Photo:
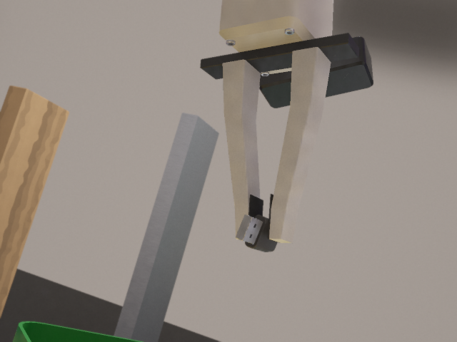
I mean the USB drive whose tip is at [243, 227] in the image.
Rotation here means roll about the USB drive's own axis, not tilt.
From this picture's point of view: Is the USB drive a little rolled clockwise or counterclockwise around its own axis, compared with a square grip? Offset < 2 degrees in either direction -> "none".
clockwise
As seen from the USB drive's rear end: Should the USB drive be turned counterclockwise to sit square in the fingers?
no
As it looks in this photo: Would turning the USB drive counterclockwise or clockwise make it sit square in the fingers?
counterclockwise
